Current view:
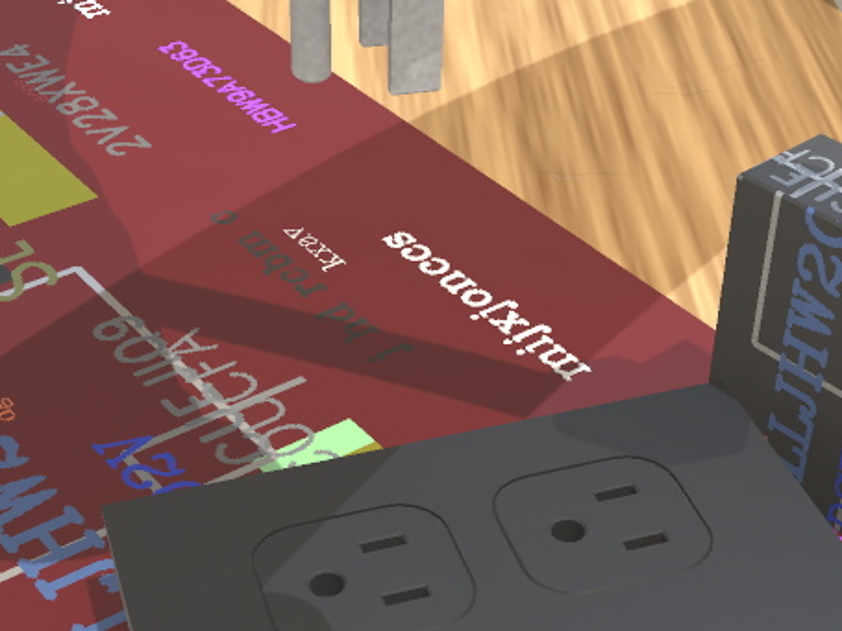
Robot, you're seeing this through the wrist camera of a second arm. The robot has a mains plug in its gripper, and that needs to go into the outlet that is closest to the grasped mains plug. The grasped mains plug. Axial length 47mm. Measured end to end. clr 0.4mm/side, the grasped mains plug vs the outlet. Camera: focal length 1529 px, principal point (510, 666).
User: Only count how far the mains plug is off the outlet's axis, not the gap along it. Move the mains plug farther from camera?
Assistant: No
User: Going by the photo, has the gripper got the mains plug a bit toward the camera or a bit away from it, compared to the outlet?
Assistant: A bit away from the camera, 5.1 mm.
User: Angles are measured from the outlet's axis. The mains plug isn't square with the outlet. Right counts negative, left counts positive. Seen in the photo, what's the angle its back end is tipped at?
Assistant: -2.8°
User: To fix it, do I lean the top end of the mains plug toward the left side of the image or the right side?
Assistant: Left side
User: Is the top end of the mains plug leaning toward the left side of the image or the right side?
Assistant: Right side
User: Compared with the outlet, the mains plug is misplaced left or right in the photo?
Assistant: Right
